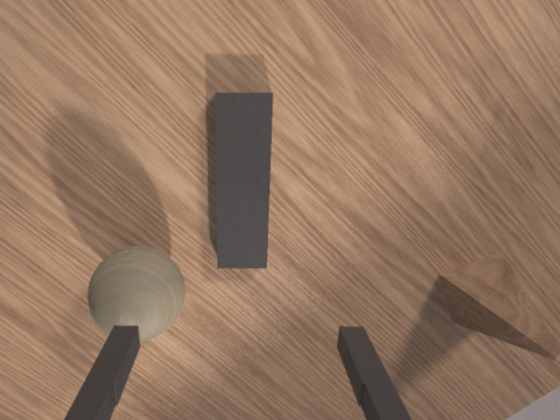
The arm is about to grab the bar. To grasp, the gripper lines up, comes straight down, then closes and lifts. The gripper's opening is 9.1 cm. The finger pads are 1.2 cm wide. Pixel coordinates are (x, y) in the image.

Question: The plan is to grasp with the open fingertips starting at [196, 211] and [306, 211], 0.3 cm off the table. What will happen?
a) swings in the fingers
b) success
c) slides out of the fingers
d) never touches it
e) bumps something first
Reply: b
